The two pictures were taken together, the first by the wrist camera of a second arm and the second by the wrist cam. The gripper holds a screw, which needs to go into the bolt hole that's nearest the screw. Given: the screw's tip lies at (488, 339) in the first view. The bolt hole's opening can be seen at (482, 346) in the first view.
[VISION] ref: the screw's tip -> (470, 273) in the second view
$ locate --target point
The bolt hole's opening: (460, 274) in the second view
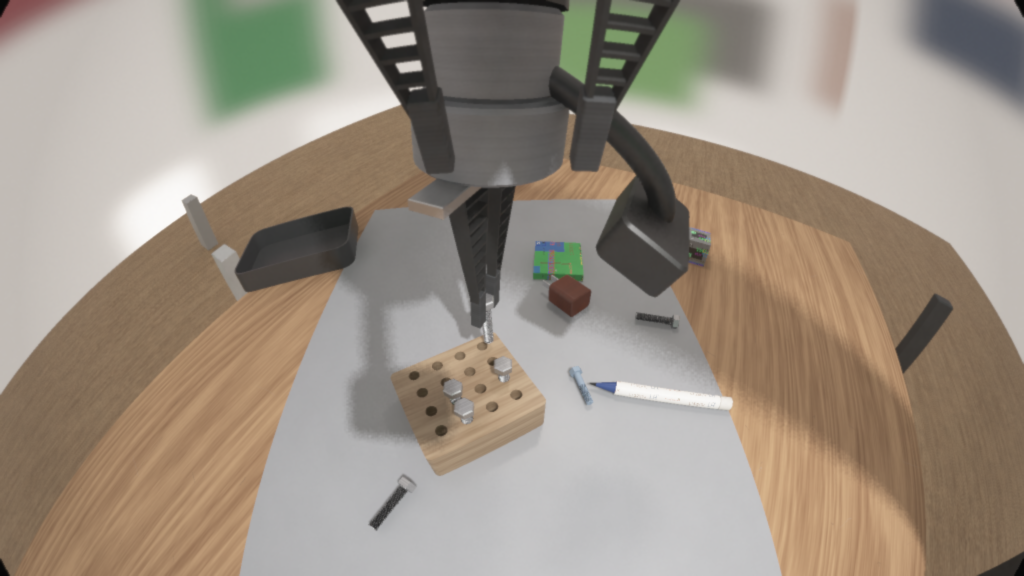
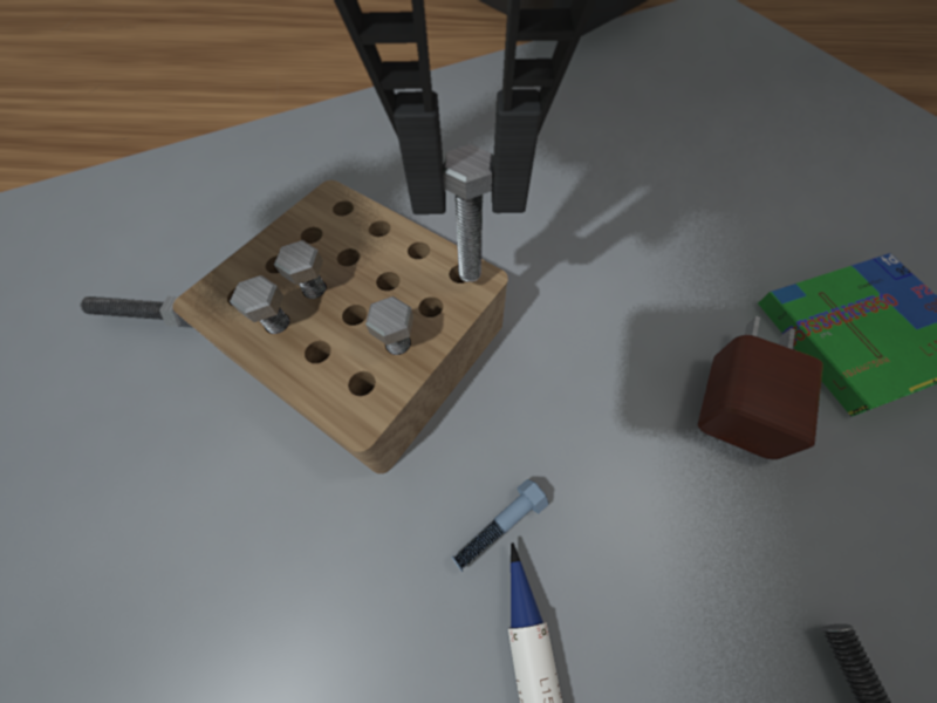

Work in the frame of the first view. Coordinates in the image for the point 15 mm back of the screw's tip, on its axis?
(487, 327)

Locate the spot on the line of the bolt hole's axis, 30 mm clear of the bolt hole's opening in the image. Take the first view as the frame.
(478, 320)

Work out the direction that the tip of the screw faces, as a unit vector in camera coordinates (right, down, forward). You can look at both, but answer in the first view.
[0.02, 0.76, 0.65]

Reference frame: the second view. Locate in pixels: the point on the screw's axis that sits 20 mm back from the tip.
(469, 231)

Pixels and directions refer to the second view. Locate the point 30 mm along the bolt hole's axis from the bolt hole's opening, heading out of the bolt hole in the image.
(457, 210)

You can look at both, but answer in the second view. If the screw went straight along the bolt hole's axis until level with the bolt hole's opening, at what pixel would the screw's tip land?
(470, 284)

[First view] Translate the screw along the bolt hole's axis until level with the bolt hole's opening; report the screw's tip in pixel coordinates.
(489, 344)
